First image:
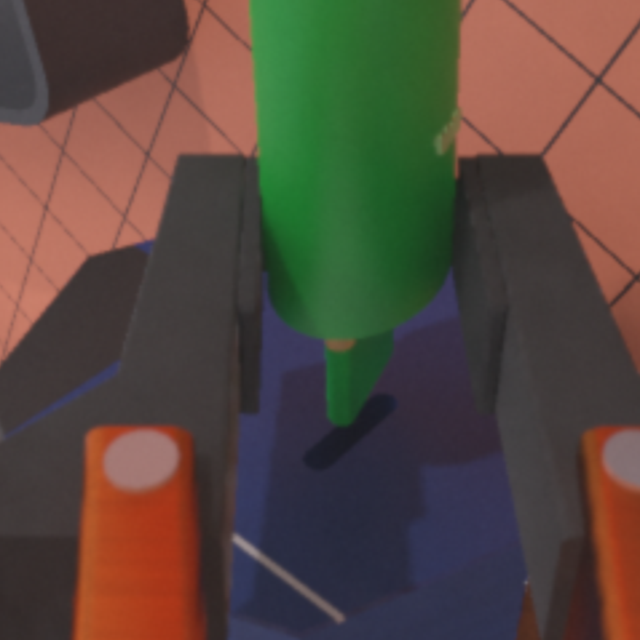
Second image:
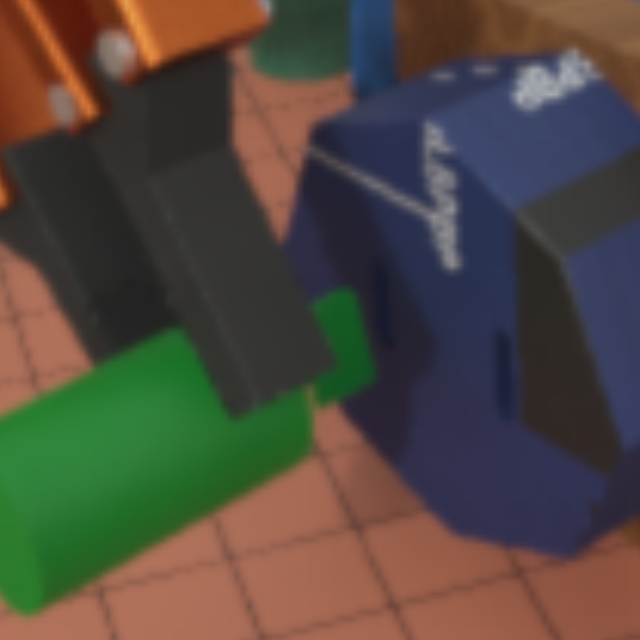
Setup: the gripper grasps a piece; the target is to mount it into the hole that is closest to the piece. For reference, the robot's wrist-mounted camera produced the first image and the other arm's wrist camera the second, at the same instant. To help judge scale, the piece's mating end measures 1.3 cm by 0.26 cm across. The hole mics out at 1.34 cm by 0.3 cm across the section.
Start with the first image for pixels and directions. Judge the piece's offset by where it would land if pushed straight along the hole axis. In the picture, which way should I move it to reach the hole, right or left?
left

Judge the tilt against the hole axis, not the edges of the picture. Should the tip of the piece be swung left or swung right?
It should be swung left.

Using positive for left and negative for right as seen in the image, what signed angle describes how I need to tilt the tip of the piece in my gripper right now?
3.5°

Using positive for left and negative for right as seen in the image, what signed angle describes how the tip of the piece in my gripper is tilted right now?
-3.5°

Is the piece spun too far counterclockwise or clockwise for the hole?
Counterclockwise

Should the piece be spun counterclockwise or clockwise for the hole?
Clockwise

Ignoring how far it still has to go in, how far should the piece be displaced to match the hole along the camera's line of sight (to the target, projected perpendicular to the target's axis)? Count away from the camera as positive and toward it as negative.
-2.1 mm

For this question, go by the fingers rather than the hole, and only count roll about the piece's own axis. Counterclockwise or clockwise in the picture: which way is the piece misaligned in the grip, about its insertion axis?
clockwise

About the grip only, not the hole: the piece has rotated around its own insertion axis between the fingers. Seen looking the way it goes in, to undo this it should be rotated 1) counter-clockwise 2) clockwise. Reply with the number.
1
